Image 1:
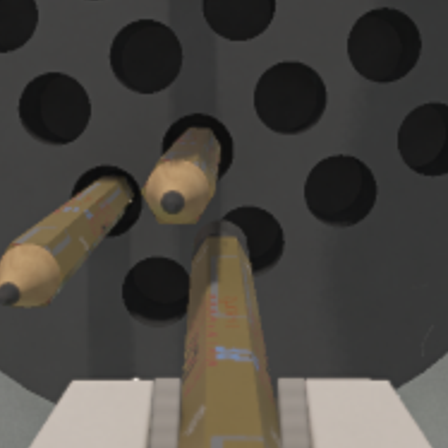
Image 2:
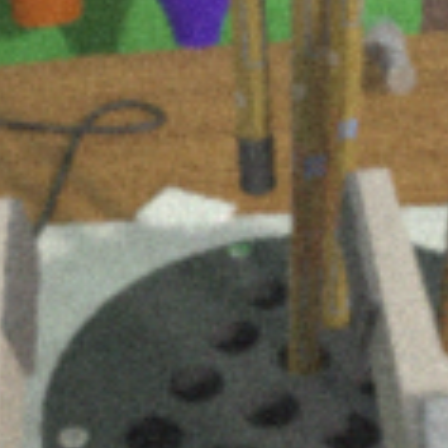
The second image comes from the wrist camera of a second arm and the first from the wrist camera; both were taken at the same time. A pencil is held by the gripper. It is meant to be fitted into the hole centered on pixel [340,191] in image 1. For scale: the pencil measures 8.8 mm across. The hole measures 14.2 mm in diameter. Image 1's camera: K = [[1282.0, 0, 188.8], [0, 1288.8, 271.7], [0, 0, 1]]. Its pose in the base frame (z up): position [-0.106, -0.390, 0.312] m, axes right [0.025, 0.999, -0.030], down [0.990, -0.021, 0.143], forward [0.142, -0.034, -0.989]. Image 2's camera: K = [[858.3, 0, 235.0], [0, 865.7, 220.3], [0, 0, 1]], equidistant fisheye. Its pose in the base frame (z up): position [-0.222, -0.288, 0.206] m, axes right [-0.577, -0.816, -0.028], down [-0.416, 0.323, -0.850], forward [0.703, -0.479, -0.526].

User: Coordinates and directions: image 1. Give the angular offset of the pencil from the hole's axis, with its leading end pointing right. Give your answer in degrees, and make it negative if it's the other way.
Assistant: -1
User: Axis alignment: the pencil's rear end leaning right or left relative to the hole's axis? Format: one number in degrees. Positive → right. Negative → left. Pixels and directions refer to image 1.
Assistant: 1
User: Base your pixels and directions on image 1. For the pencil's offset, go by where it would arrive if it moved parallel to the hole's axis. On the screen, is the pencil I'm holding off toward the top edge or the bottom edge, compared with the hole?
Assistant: bottom
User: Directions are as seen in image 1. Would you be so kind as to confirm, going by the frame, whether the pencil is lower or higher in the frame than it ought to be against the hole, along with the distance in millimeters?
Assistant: Lower, 5.3 mm
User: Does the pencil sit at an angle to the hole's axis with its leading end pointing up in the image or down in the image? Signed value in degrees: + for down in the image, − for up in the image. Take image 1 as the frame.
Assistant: -2
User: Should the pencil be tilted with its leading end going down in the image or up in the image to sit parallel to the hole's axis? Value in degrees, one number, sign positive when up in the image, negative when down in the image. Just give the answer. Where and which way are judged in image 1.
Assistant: -2
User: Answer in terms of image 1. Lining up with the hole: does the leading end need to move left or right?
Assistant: right
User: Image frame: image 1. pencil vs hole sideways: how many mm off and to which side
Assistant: 23.3 mm, left
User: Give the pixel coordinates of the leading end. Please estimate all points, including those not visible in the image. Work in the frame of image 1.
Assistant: (220, 246)
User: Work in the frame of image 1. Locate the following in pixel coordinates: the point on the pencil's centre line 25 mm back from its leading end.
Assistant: (221, 274)
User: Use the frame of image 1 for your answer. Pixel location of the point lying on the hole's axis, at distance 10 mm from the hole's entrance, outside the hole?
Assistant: (345, 195)
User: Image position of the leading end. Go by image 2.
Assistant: (258, 189)
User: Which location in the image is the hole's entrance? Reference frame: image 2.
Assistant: (196, 383)
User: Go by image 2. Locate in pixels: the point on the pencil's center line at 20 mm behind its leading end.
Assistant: (253, 111)
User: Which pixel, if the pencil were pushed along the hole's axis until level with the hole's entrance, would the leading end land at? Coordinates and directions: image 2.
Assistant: (260, 337)
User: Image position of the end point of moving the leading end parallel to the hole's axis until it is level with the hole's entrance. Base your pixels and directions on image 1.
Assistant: (221, 218)
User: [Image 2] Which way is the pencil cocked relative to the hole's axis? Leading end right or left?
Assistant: right
